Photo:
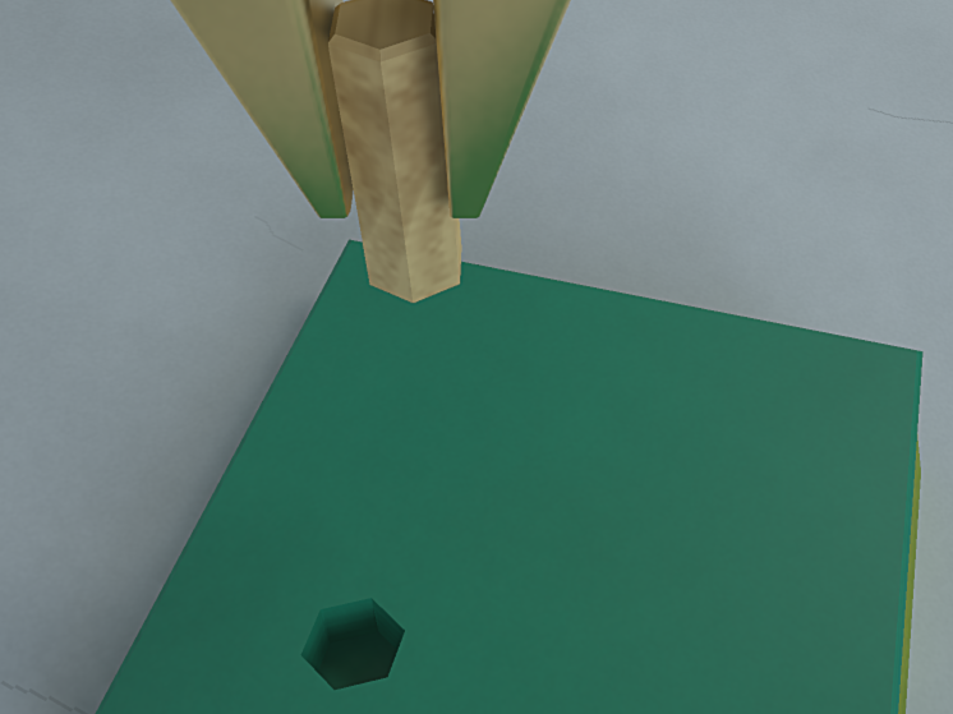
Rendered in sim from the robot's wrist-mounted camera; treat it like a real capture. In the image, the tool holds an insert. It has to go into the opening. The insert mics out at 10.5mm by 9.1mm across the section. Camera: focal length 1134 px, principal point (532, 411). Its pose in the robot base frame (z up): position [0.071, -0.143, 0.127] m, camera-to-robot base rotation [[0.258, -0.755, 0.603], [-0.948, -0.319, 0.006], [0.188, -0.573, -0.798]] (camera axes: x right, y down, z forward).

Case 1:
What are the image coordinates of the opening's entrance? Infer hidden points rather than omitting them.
(353, 642)

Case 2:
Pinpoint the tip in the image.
(417, 270)

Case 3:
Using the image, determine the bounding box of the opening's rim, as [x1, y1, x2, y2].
[303, 599, 403, 688]

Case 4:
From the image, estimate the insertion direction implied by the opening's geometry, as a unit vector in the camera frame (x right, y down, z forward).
[-0.01, 0.62, 0.78]

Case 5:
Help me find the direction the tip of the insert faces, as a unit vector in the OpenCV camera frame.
[0.01, 0.62, 0.79]

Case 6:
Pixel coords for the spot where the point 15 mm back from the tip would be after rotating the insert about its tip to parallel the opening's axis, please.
(405, 153)

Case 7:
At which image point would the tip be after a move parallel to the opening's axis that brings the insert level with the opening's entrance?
(432, 424)

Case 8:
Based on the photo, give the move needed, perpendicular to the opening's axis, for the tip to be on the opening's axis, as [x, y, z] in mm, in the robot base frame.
[-29.8, -1.0, 0.2]

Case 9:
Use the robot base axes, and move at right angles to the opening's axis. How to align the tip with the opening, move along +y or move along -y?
-y

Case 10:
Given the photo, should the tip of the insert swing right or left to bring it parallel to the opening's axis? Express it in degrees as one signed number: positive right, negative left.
-1.2

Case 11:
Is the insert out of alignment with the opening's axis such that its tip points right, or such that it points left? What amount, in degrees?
1.2 deg right

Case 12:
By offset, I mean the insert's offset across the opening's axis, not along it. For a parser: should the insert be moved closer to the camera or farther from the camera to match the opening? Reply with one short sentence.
It should be moved closer to the camera.

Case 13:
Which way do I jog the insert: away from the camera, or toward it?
toward

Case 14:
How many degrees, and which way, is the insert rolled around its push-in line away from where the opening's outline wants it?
14.9° counterclockwise.

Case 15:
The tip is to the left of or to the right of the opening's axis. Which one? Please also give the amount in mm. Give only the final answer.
12.4 mm right

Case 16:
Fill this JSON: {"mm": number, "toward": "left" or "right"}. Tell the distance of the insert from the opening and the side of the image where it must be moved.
{"mm": 12.4, "toward": "left"}

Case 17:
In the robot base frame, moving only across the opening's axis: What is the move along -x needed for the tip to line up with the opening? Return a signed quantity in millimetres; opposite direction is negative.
29.8

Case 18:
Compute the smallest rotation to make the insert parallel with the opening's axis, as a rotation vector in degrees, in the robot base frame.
[1, 1, 0]

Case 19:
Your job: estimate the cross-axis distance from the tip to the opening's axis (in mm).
29.8
